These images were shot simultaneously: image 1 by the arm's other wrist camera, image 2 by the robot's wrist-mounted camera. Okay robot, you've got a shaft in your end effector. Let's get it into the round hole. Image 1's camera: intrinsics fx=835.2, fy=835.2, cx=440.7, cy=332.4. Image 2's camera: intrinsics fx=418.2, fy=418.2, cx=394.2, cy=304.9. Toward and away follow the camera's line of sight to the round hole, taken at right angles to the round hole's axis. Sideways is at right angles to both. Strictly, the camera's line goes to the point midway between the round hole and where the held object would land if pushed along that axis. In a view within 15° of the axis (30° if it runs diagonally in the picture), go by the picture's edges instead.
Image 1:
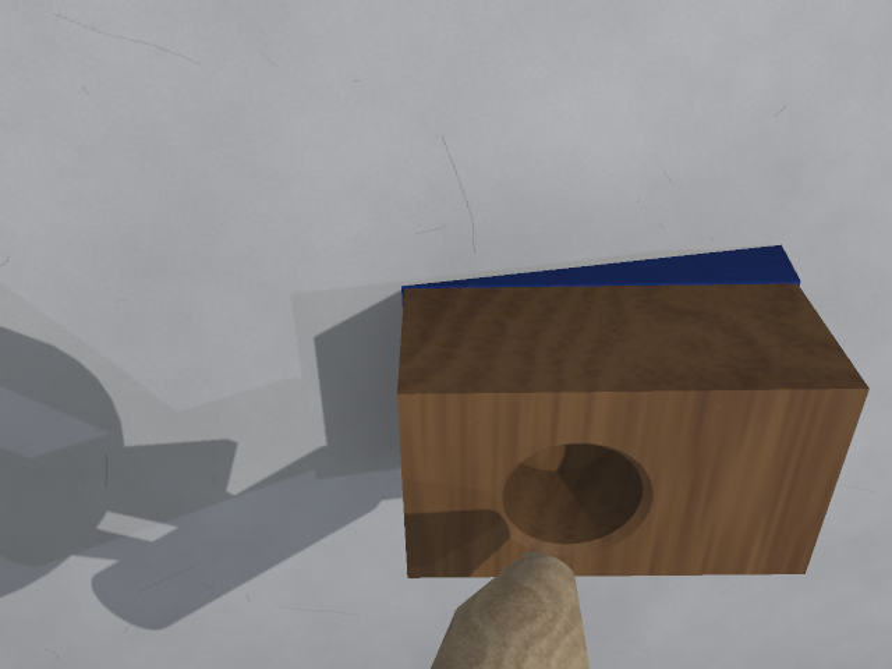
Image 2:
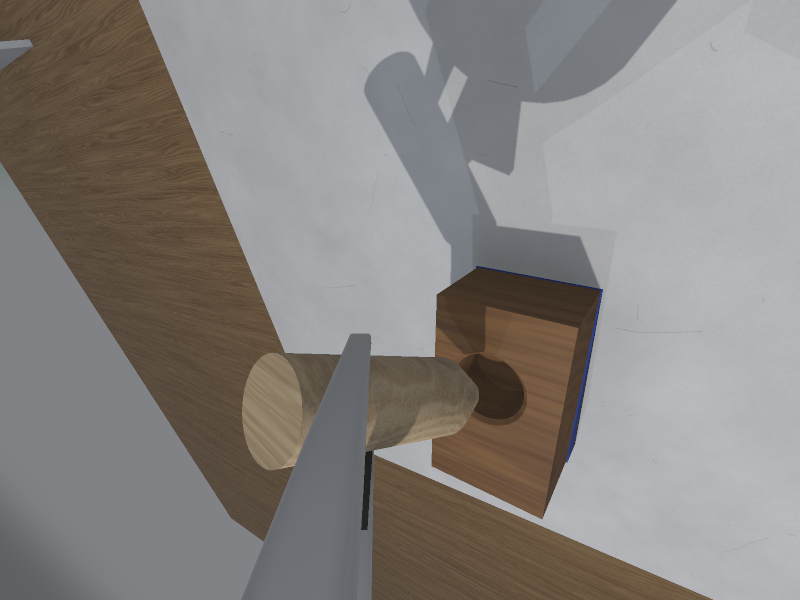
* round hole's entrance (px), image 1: (573, 502)
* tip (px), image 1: (547, 568)
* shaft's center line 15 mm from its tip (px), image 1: (525, 629)
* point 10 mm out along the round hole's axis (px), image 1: (579, 533)
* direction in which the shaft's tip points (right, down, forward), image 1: [0.40, -0.69, 0.61]
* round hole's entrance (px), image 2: (485, 389)
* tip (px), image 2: (466, 393)
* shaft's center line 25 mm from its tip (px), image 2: (428, 397)
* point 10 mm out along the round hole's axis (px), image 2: (476, 400)
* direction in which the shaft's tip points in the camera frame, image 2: [0.69, 0.11, 0.72]
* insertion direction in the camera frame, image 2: [0.56, -0.35, 0.75]
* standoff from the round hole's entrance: 19 mm
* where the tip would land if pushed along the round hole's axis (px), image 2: (483, 373)
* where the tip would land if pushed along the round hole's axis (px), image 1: (539, 507)
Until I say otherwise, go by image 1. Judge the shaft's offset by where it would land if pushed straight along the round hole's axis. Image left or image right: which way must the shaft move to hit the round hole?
Image right
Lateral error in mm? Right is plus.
-8 mm
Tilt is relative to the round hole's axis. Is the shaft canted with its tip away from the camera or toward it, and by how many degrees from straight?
Tip toward the camera, 9.5°
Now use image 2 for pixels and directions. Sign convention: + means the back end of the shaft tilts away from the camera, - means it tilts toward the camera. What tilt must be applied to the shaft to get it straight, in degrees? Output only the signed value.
+16.0
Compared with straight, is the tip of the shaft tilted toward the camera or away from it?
The tip is tilted 16.0° away from the camera.
